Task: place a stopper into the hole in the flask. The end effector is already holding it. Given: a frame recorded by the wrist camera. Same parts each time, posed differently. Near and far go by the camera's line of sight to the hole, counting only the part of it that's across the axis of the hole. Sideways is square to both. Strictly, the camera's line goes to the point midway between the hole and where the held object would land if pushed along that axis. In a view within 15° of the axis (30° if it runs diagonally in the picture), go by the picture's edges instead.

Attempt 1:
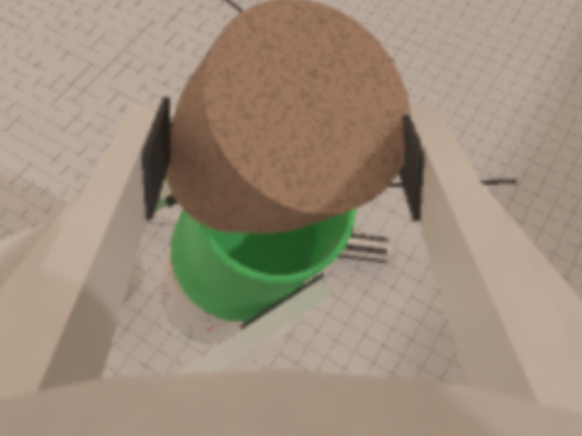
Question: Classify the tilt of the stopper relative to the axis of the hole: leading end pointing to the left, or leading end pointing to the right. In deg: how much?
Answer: Left, 12°
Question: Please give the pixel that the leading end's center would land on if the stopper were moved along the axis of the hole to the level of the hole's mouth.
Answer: [215, 196]

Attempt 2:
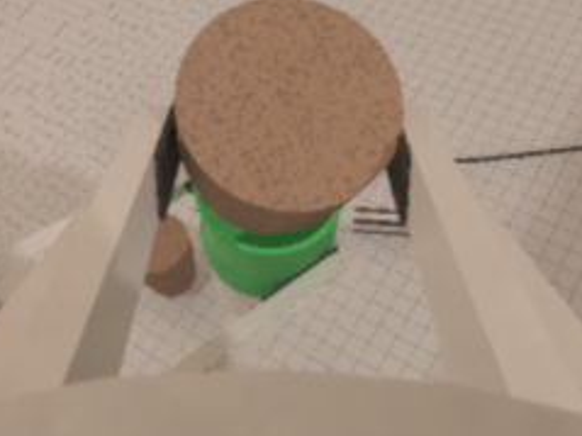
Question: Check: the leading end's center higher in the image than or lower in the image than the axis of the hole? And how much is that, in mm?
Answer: Lower, 6 mm
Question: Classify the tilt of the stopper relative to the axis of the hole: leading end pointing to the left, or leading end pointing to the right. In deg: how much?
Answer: Left, 7°
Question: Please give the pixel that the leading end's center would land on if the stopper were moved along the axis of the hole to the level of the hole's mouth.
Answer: [261, 205]
